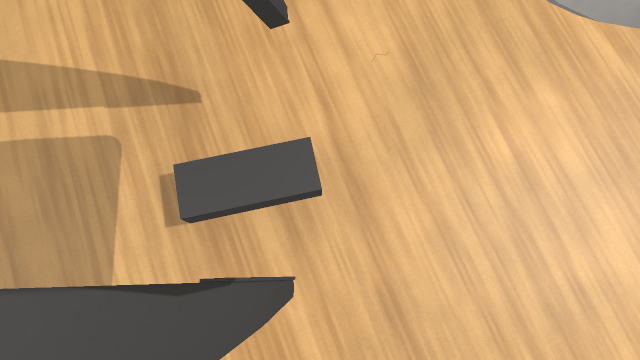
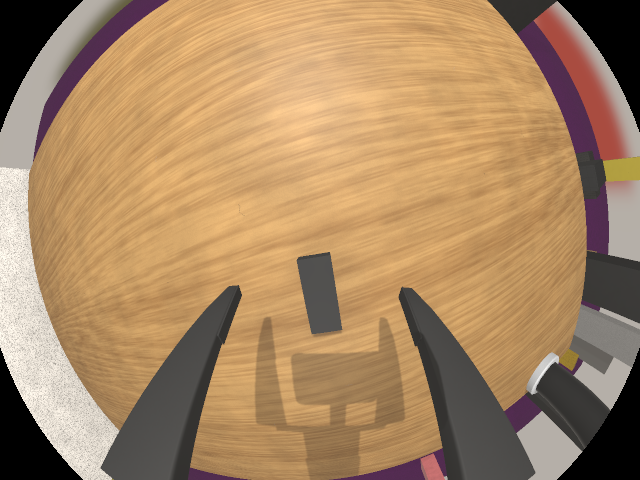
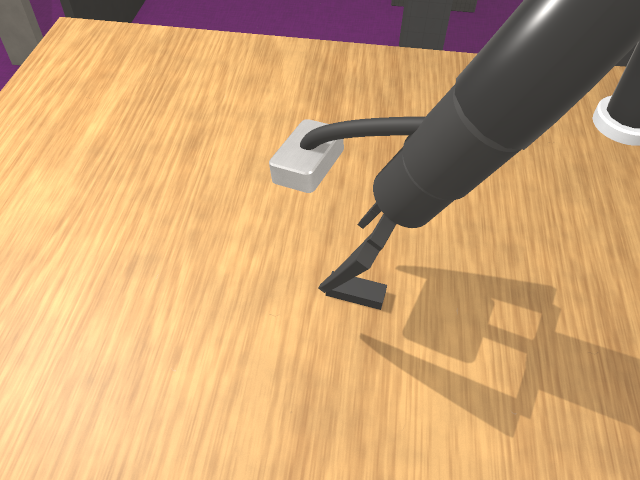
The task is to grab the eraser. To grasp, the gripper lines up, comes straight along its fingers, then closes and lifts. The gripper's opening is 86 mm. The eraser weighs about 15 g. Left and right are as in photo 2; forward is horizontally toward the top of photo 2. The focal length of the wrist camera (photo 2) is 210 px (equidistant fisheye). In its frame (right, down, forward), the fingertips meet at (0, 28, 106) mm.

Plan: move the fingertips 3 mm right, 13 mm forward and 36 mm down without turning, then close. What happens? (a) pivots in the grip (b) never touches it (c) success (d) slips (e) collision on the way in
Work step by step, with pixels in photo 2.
Open fingertips: (261, 255) and (386, 256)
Their height above the table: 19 mm
Way in: clear.
Between the pads: nothing. They close 5 mm short of it.
Answer: b

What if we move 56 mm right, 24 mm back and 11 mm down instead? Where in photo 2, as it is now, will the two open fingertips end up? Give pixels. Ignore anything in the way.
(342, 322) and (460, 311)

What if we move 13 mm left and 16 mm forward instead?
(216, 260) and (378, 263)
